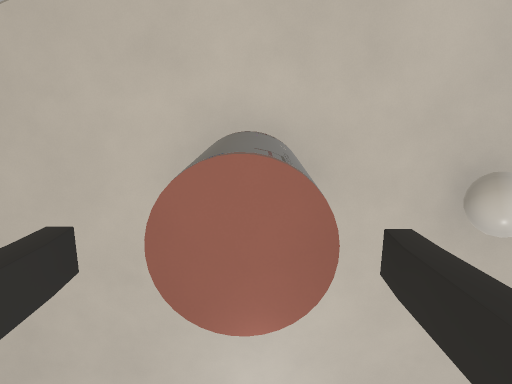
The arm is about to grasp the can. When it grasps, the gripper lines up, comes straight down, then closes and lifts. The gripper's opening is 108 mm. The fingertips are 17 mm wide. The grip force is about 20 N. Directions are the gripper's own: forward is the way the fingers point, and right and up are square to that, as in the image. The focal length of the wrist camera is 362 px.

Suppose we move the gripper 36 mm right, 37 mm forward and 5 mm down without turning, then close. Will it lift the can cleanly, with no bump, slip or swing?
No.

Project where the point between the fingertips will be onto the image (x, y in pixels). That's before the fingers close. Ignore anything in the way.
(313, 230)

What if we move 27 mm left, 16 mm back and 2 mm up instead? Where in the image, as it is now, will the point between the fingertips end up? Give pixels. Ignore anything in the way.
(137, 263)

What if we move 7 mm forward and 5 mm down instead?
(230, 257)
